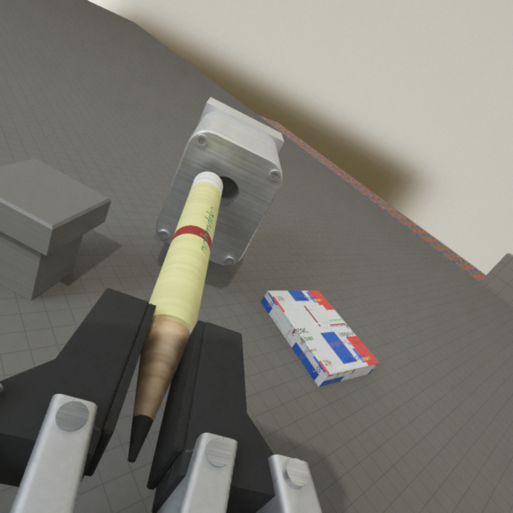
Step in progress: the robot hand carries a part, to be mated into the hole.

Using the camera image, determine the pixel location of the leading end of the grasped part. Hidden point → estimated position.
(208,184)
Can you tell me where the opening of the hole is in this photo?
(222,191)
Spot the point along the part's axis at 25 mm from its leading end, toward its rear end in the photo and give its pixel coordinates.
(201,210)
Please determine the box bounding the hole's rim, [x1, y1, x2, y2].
[206, 176, 239, 206]
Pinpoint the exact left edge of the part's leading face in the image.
(196,181)
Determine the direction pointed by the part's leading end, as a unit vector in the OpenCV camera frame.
[0.00, -0.56, 0.83]
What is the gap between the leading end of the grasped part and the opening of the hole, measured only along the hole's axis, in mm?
8.3
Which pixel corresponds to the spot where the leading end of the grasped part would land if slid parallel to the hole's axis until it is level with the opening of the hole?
(210,178)
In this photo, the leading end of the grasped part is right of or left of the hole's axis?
Left
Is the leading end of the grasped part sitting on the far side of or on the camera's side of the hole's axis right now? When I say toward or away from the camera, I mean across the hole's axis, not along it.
Camera's side
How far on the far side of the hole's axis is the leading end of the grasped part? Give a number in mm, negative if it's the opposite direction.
-4.6
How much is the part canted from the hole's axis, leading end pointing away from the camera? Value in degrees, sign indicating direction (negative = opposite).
-4
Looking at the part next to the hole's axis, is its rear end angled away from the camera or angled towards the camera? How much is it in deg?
4° away
